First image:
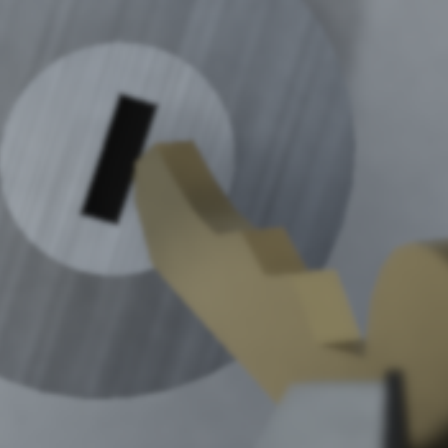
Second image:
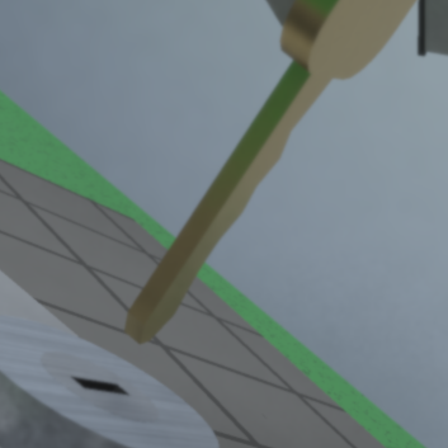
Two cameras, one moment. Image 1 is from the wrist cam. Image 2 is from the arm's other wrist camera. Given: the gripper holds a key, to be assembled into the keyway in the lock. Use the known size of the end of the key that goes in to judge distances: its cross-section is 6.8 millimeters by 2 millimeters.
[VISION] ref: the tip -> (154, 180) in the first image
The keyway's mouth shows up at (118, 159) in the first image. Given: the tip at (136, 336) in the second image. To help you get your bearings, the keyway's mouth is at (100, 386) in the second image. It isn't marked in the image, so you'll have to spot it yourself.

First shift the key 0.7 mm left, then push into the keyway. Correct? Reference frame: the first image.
Not yet. Tilt the key's rear end 7 degrees left and 10 degrees toward the top of the picture, pivoting on its tip. Roll it 20 degrees clockwise, as seen from its rear end. Then make that move, and slide it straight in.
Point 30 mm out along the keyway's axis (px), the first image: (247, 265)
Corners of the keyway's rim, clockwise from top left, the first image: (119, 92), (158, 104), (118, 225), (78, 214)
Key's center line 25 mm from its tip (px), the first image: (334, 364)
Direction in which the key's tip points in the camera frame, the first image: [-0.45, -0.28, 0.85]
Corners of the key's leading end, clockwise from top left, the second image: (124, 331), (134, 328), (149, 341), (139, 344)
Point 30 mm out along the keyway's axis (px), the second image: (253, 123)
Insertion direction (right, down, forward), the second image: [-0.52, 0.84, 0.13]
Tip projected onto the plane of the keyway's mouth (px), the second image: (105, 390)
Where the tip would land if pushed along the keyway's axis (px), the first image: (131, 162)
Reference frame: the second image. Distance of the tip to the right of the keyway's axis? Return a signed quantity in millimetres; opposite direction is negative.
0.6
